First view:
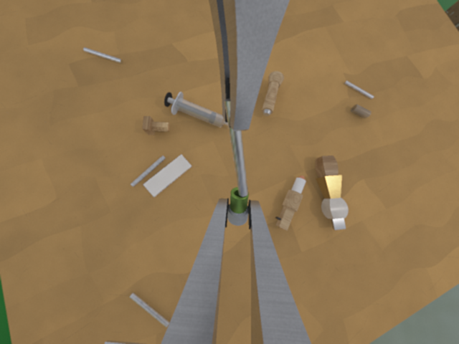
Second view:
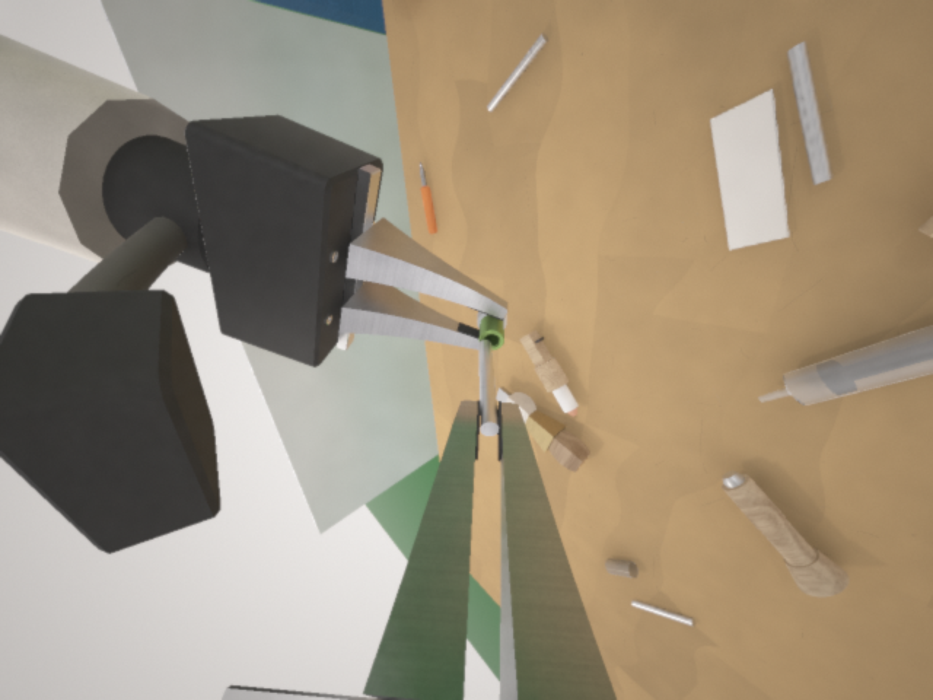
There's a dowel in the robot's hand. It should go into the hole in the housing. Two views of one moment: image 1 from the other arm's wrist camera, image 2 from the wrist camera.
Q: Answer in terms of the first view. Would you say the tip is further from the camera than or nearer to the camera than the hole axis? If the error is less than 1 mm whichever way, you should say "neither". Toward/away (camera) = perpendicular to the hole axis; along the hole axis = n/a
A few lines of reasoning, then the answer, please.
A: The first view: tip at (243,193), hole at (239,192)
The second view: tip at (485,345), hole at (491,341)
Let g be the gap along the axis, d the offset away from the first view's camera, and s the offset to the right in the first view
s ≈ 2.5 mm
In the first view it looks -0.2 mm out along the axis: 0.74 g + 0.67 d - 0.01 s = -0.2
In the second view it looks -3.2 mm across the axis (right is positive): 0.9 d - 0.44 s = -3.2
Solving: g = 1.9 mm, d = -2.3 mm
So: nearer
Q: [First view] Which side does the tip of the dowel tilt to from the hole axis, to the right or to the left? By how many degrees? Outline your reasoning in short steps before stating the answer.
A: Tip at (243,193)
30 mm back along its center line: (238,153)
If it were straight, that would be at (247,152)
The difference has a component of 9.4 px to the left
At about 1.82 px/mm, that's 9.4 / 1.82 = 5.2 mm
Its tail end leans asin(5.2 / 30) = 10° that way, so its tip points to the right
So: right, 10 deg
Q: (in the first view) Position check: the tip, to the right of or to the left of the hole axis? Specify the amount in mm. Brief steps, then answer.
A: Tip at (243,193), hole at (239,192)
Gap along the axis ≈ 1.9 mm
Pushed straight in, it lands at (243,195)
Its miss has a component of 3.8 px to the right
Scale that way ≈ 1.5 px/mm
Offset = 3.8 / 1.5 = 2.5 mm
So: right, 2.5 mm
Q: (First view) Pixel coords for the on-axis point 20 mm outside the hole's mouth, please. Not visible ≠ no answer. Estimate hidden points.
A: (241,167)
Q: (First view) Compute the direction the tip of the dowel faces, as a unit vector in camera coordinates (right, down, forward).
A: [0.15, 0.80, 0.58]
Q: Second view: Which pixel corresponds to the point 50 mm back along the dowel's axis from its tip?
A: (488,413)
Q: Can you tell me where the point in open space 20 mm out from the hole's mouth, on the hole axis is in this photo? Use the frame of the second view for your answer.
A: (491,369)
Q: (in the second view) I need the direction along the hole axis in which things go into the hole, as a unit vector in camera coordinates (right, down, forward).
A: [0.06, -0.64, 0.77]
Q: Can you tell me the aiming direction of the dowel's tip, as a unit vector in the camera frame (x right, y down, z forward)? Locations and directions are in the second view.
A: [0.02, -0.50, 0.87]
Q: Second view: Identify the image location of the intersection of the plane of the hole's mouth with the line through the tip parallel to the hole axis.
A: (485,343)
